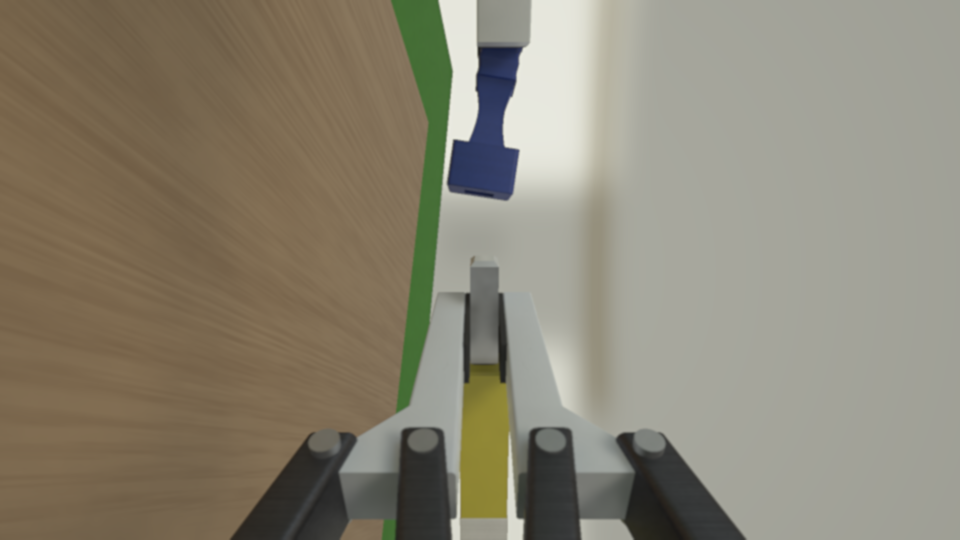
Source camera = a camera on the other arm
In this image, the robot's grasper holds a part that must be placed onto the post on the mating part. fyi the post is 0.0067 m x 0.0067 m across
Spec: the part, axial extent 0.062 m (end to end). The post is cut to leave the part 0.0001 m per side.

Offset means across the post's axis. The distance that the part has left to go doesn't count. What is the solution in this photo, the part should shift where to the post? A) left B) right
B
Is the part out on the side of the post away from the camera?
Yes
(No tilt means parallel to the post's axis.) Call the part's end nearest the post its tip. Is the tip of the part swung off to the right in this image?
No.
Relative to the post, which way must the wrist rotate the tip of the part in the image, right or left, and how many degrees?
Right, 8 degrees
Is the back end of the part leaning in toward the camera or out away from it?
away
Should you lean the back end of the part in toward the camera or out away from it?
toward
